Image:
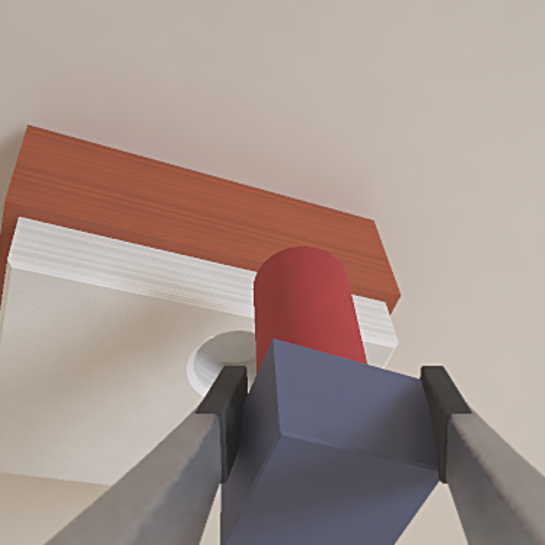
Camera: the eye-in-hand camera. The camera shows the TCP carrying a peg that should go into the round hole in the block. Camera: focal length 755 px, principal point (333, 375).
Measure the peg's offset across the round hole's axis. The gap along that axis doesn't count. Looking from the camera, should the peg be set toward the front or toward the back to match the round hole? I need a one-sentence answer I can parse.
It should be set toward the back.
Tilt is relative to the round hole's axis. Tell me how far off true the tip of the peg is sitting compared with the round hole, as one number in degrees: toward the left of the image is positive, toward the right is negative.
-3°
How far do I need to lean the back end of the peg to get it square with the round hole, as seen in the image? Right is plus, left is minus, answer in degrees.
3°
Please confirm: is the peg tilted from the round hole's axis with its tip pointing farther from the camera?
Yes
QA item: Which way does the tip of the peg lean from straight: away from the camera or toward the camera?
The tip leans 4° away from the camera.
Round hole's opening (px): (238, 369)
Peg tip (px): (301, 288)
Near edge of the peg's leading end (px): (297, 246)
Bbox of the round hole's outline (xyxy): [193, 335, 281, 400]
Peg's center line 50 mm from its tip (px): (320, 429)
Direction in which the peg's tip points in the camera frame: [-0.11, -0.63, 0.77]
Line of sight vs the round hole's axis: 43 degrees
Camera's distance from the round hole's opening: 22.3 cm
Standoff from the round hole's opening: 17.4 mm
